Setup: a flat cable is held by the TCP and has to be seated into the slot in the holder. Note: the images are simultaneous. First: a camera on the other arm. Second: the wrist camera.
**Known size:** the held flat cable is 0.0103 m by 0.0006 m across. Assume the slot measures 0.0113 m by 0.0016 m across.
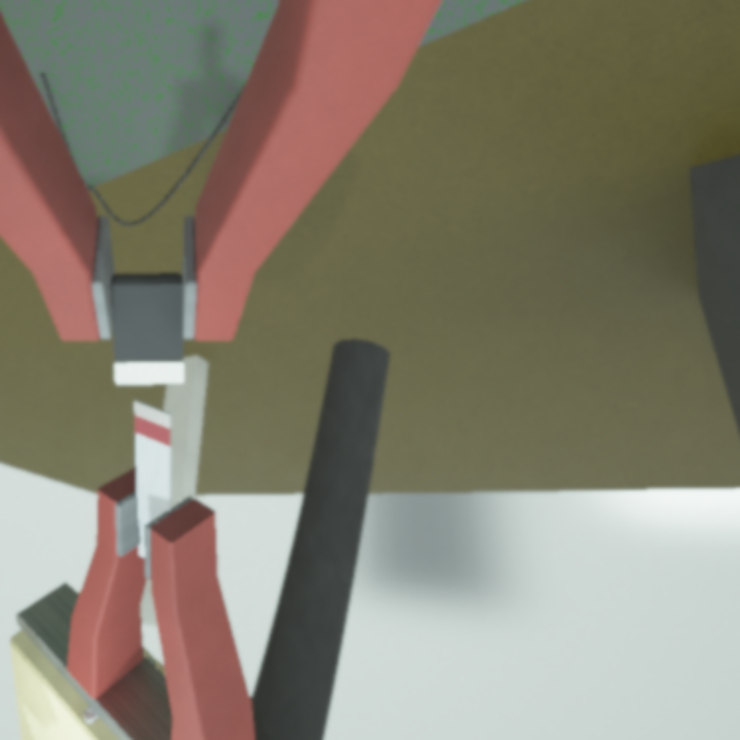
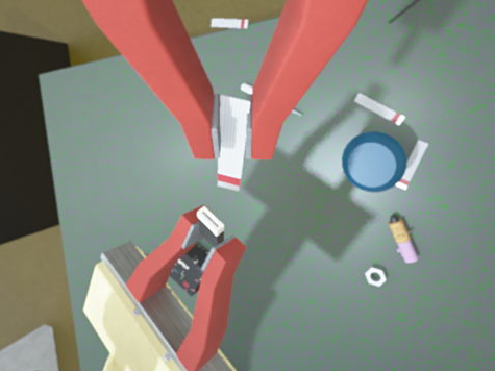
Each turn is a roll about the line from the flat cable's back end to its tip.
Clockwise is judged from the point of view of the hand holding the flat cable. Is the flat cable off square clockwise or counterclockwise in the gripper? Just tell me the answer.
Clockwise

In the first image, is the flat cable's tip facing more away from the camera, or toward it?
Toward
